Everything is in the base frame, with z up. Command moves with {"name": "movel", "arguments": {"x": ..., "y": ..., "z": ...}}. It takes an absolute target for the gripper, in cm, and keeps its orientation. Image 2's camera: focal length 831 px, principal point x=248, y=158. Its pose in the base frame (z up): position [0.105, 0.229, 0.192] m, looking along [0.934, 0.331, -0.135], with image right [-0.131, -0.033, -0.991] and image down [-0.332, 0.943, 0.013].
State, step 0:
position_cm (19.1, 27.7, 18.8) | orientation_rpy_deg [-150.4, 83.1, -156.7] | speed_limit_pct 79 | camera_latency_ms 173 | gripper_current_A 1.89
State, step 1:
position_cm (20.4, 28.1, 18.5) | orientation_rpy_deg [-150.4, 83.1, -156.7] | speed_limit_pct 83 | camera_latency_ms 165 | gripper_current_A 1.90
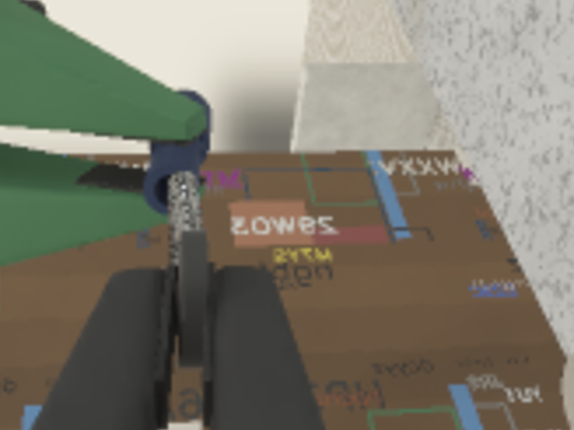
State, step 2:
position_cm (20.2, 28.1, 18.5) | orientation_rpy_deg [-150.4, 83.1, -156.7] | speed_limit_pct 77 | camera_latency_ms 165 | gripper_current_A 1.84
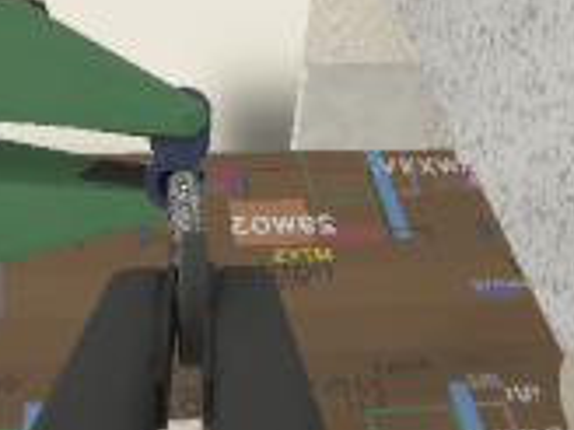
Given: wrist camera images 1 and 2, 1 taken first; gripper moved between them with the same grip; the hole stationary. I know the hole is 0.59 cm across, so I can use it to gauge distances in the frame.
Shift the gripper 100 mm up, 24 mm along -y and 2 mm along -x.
{"name": "movel", "arguments": {"x": 20.0, "y": 25.7, "z": 28.5}}

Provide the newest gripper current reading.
1.84 A
